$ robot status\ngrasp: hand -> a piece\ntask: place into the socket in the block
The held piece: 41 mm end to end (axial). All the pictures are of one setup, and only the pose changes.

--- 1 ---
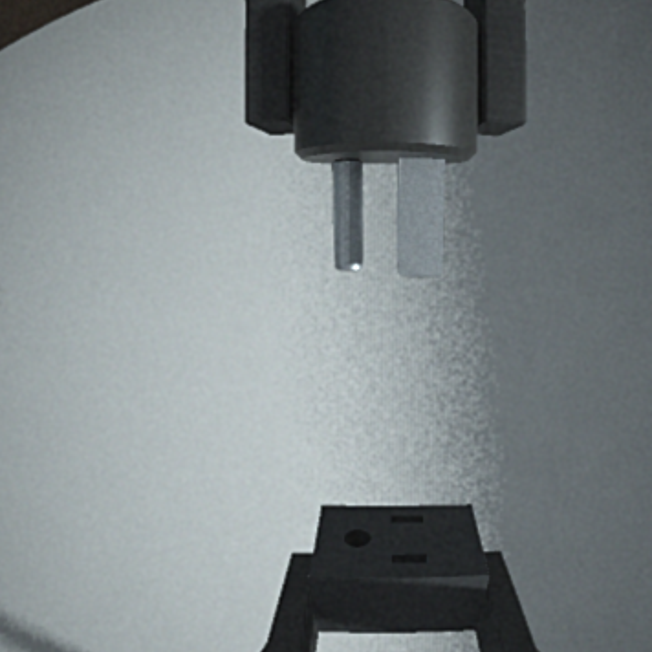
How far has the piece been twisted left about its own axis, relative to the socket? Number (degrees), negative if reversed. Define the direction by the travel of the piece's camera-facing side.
0
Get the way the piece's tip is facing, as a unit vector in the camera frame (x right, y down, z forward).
[0.00, 0.90, 0.44]

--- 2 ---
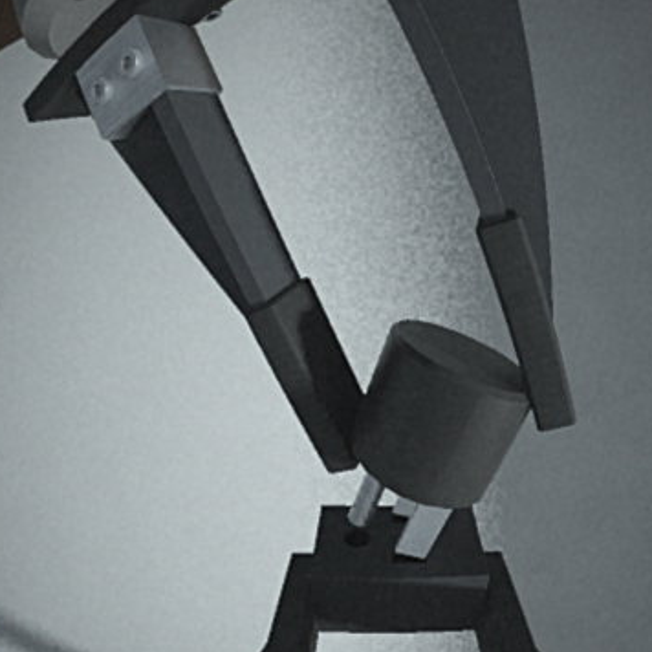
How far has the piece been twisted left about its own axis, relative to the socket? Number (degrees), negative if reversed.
-1
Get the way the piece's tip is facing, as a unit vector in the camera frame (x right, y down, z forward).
[-0.34, 0.85, 0.39]
